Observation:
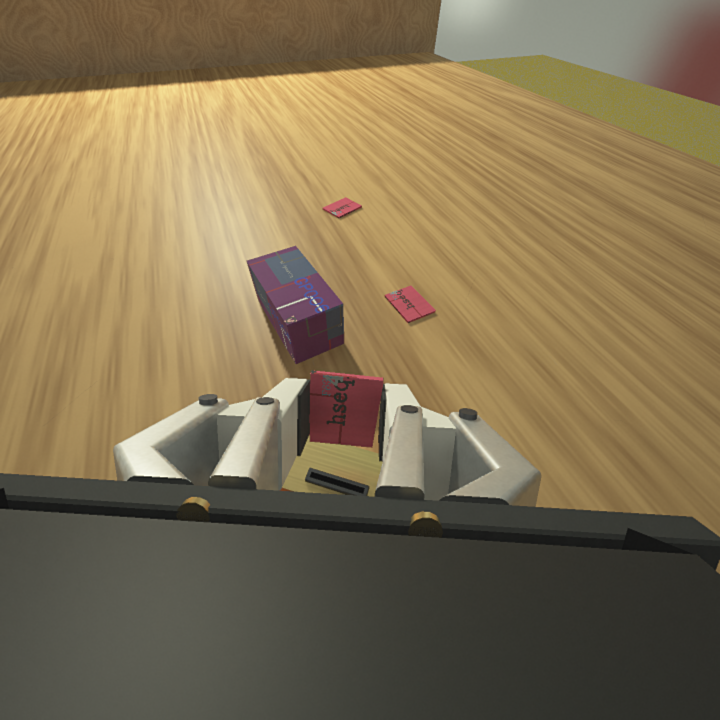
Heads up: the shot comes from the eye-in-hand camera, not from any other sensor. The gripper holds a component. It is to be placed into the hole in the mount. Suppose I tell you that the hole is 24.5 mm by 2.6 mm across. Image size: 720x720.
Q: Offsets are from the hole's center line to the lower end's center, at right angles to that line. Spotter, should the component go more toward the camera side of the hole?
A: Yes

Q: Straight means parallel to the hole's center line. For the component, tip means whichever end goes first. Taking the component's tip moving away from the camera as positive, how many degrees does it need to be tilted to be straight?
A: 17.5°

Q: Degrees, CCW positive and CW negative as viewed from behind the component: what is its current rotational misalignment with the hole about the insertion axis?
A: 13.4°

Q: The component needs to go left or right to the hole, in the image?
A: Left

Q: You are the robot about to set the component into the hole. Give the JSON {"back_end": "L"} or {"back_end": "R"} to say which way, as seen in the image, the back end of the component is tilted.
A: {"back_end": "R"}

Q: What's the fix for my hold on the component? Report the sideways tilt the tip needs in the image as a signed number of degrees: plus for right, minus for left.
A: 7.2°

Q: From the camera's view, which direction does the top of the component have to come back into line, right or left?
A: Left
